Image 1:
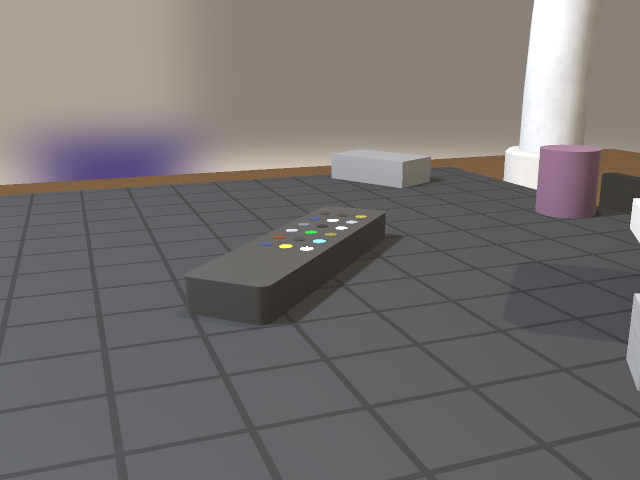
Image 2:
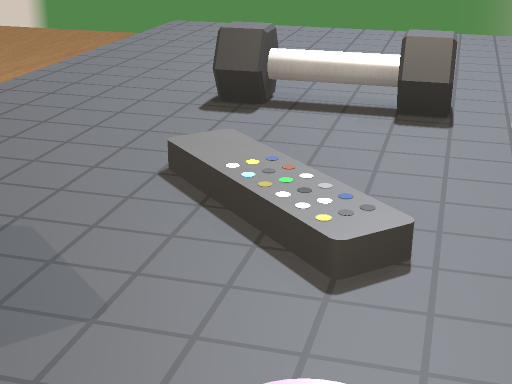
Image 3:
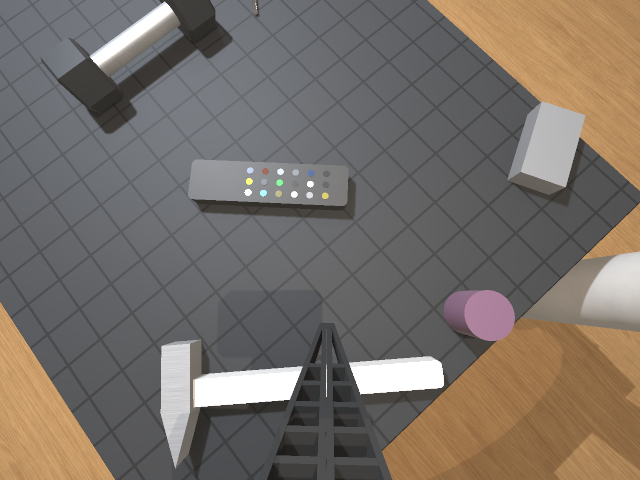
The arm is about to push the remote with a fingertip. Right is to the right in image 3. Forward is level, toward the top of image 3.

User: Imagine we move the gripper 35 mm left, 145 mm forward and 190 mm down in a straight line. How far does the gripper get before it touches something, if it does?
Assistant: About 204 mm
